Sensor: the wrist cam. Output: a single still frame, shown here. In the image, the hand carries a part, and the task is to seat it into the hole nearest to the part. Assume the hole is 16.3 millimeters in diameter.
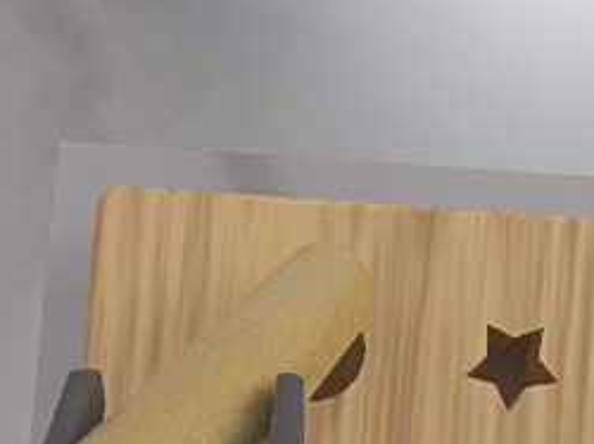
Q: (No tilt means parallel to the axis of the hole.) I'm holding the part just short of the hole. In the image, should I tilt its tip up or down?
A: Down
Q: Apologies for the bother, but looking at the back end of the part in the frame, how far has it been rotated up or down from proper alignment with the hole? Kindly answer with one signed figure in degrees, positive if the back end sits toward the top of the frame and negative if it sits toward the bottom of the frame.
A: -29°
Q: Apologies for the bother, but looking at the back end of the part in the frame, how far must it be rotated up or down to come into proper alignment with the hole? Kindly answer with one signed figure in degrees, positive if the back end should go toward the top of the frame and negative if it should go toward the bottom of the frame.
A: +29°
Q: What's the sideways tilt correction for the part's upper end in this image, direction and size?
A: Right, 14°
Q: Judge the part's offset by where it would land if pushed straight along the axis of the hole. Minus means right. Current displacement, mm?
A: -2.3 mm
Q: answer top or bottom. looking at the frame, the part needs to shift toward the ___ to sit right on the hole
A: bottom
